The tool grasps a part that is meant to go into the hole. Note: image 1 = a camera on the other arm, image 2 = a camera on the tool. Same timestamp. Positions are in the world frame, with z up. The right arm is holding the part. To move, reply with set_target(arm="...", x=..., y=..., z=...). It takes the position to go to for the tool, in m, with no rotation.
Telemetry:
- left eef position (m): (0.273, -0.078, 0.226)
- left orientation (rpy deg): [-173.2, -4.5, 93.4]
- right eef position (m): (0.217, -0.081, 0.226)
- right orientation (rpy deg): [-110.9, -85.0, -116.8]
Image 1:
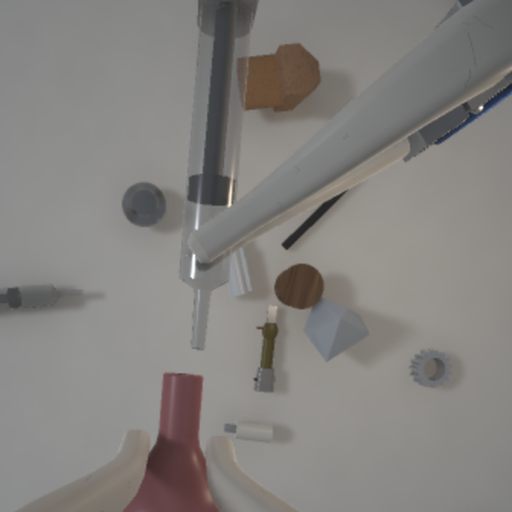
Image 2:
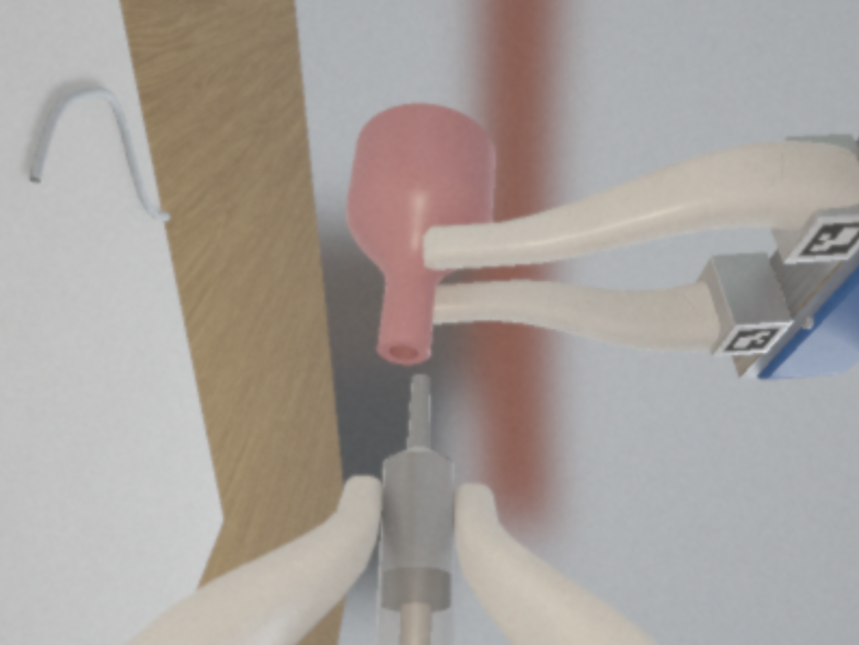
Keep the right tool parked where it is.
set_target(arm="right", x=0.217, y=-0.081, z=0.226)
